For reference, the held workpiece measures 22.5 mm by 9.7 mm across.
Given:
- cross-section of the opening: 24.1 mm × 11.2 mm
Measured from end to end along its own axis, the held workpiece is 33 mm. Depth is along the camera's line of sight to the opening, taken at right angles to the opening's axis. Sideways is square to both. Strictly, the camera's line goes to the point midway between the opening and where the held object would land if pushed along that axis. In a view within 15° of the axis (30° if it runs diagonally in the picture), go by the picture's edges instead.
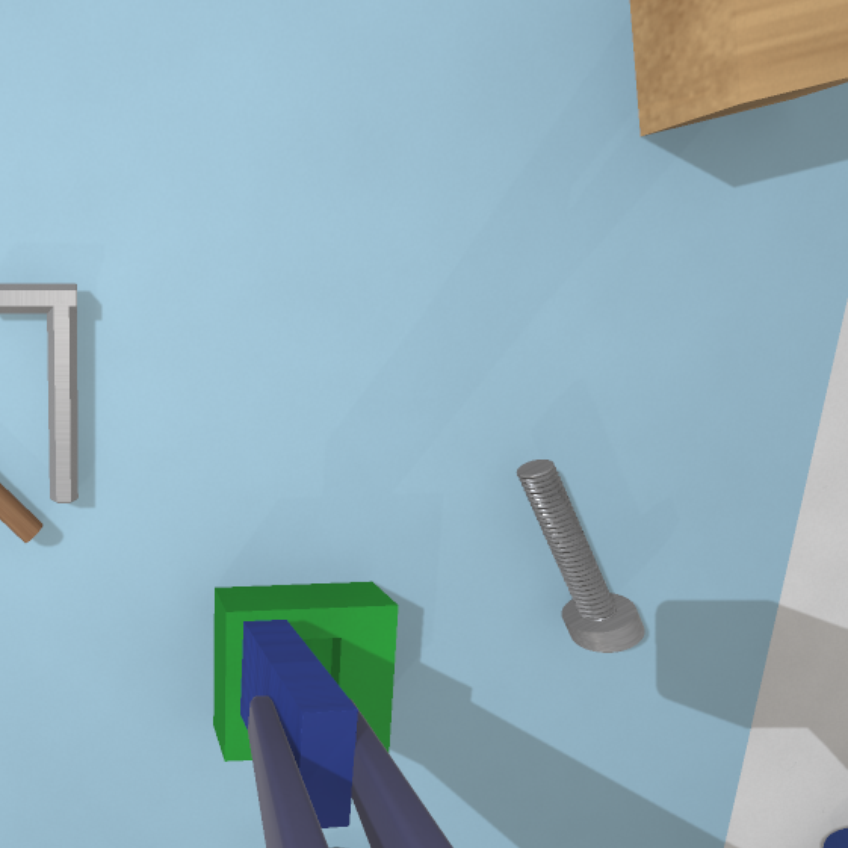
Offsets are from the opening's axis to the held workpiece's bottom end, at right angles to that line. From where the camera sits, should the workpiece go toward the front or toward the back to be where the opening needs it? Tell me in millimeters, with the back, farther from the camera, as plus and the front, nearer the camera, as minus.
+15.5 mm
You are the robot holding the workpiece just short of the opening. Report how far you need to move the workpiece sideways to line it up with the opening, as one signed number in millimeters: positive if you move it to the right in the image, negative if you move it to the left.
+8.5 mm
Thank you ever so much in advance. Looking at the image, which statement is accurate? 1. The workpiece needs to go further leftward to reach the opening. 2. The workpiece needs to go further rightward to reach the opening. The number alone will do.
2
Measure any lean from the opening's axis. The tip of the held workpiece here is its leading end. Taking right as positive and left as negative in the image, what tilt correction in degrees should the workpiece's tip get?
3°
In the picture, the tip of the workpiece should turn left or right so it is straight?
right
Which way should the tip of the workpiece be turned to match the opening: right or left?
Right
